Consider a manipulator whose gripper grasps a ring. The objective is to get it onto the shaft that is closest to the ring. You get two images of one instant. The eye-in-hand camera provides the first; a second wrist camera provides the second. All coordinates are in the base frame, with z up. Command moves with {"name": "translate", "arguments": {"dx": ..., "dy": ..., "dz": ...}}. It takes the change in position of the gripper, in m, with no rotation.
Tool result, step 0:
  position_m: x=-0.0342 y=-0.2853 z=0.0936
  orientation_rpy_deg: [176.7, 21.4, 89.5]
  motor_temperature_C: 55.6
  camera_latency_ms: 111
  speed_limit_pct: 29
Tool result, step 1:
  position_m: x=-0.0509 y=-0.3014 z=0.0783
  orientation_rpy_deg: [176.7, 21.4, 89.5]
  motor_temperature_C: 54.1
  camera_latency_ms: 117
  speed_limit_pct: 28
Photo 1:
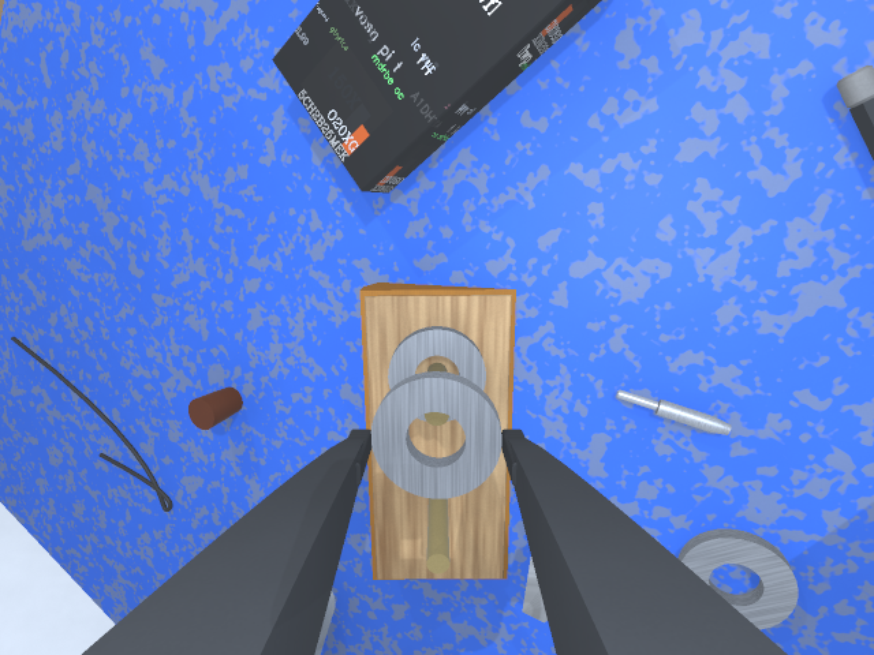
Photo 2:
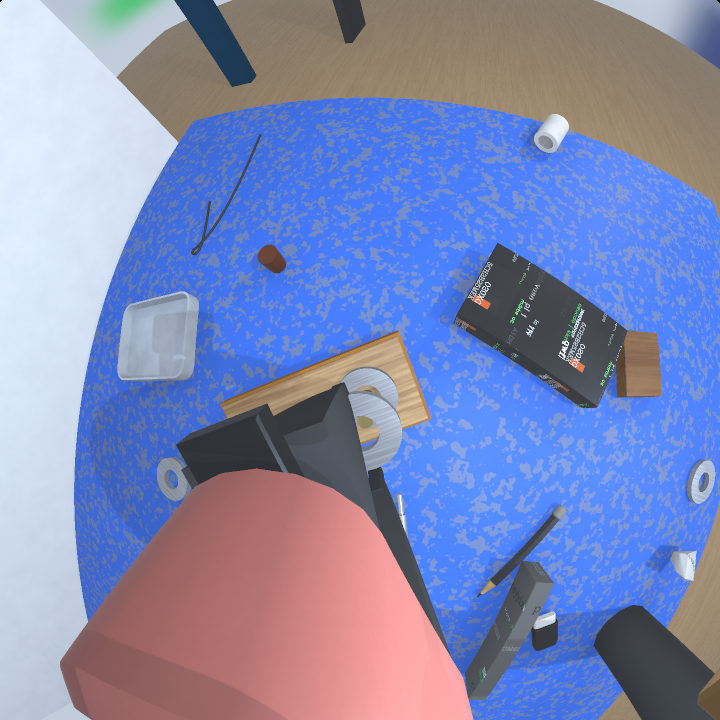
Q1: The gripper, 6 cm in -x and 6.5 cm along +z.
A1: {"name": "translate", "arguments": {"dx": -0.0600, "dy": 0.0000, "dz": 0.0650}}
